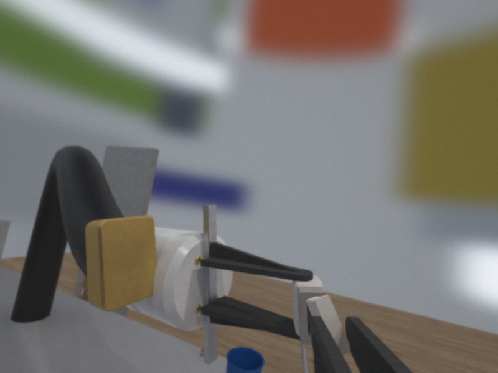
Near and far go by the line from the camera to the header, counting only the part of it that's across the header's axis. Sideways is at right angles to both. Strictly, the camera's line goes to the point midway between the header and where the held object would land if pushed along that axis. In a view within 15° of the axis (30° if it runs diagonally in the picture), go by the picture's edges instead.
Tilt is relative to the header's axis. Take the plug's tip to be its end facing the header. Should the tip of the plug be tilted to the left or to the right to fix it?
The tip should be tilted to the right.
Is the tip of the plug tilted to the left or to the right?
The tip is tilted to the left.
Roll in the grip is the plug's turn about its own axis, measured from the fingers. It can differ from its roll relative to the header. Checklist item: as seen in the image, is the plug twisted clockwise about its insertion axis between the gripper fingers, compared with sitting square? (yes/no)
No
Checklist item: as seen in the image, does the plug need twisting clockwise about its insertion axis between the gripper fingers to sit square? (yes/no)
Yes
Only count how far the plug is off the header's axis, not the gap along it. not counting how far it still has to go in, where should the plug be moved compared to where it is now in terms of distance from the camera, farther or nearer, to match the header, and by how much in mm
farther, 5 mm
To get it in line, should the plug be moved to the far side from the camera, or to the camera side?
To the far side from the camera, 5 mm.
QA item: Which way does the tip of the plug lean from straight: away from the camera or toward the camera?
The tip leans 18° away from the camera.
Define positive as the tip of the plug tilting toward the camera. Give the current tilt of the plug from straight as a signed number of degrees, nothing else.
-18
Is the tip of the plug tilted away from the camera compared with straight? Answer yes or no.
yes
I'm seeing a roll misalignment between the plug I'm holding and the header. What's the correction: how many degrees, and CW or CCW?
18° CW
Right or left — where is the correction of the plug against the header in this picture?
Left
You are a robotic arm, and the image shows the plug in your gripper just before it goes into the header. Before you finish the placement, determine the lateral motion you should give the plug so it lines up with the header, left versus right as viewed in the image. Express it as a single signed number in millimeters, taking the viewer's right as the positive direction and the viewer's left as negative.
-2 mm
